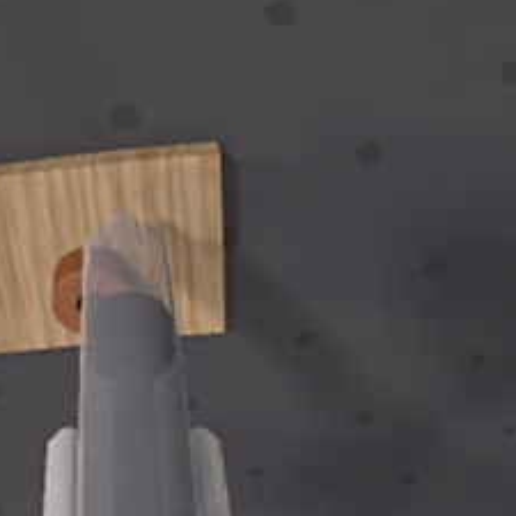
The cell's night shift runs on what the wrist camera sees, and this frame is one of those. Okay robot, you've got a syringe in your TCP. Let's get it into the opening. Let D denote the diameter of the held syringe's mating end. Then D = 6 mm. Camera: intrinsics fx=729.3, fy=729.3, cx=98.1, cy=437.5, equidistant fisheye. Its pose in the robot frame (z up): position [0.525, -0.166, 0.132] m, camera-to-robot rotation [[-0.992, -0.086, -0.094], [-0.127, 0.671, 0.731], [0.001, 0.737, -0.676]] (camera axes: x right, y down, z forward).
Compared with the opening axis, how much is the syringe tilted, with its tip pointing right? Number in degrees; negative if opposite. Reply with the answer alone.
0

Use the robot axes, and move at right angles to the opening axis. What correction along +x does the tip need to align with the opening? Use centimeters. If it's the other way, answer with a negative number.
0.3

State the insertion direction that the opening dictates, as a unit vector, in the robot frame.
[0.00, 0.00, -1.00]

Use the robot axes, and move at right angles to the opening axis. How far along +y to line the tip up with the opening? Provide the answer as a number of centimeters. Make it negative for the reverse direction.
2.1

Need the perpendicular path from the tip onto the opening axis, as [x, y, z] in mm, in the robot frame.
[3.2, 20.9, 0.0]

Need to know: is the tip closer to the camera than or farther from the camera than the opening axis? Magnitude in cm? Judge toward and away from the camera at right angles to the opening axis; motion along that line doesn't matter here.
closer, 2.0 cm

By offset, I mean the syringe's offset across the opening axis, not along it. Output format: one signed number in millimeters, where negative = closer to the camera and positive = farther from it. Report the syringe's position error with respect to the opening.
-20

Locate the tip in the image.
(123, 221)

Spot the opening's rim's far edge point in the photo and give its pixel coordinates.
(92, 317)

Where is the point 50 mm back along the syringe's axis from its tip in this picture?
(133, 419)

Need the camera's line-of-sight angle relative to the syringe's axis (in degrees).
30°

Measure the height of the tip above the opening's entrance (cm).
0.1 cm

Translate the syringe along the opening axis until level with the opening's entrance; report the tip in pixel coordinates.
(123, 217)
